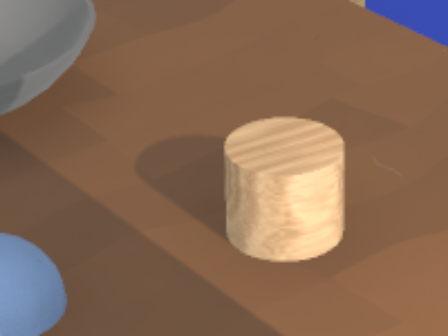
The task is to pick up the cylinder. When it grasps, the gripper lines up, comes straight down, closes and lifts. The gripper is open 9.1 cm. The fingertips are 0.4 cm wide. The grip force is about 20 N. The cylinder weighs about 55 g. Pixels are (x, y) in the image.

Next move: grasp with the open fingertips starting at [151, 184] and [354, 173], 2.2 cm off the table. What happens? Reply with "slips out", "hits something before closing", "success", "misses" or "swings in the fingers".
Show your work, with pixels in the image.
Way in: clear.
The fingers overlap it by 2.1 cm from their tips.
Width at the pads: 4.7 cm
Once gripped, the pads press on it about 20° from head-on.
Weight: about 55 g
Center of mass: [284, 188], 1.0 cm horizontally from the middle of where it's gripped
The pads can hold that.
Answer: success
